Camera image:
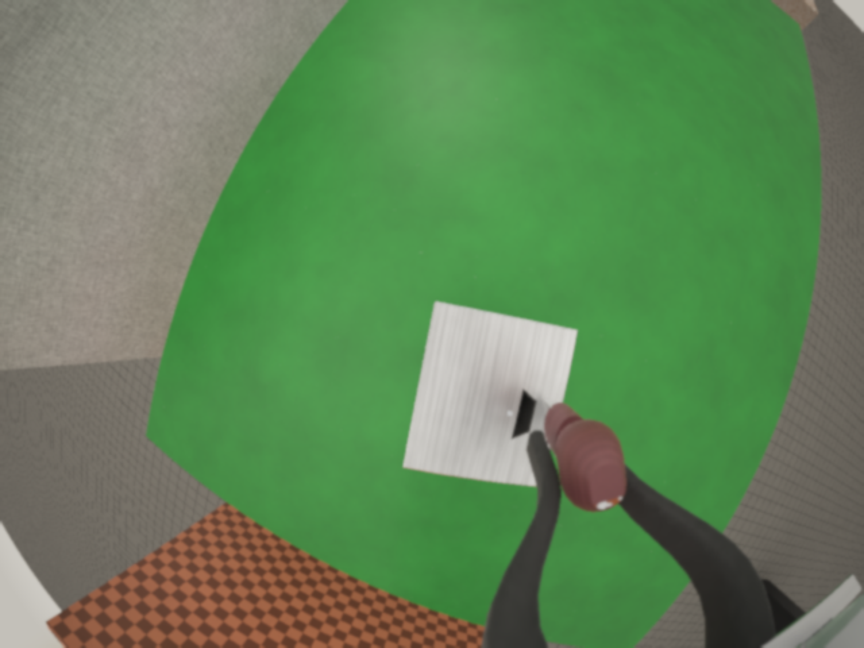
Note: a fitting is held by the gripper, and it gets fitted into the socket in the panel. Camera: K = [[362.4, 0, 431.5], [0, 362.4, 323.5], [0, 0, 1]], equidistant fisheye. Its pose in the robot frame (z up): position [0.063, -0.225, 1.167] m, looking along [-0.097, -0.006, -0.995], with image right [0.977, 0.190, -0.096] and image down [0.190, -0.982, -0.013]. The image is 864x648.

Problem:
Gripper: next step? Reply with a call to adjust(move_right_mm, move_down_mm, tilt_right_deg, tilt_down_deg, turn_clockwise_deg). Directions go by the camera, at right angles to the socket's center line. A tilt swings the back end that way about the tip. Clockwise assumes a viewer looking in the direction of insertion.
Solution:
adjust(-10.7, -0.8, 8, 1, 24)
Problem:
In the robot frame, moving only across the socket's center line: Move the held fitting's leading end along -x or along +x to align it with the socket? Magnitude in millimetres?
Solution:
-x, 11 mm
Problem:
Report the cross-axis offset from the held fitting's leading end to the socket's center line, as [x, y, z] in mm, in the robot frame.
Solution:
[-10.6, -1.2, 1.0]
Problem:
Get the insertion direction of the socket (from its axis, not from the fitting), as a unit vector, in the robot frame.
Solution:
[-0.10, 0.00, -1.00]
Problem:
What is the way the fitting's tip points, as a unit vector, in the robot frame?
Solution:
[0.04, 0.00, -1.00]
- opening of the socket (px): [525, 415]
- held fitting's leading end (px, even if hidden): [552, 417]
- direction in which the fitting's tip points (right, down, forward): [0.14, 0.02, 0.99]
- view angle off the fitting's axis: 18°
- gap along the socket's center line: 1 mm
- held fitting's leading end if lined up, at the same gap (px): [525, 416]
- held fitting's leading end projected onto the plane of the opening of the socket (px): [551, 416]
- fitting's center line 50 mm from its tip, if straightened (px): [610, 463]
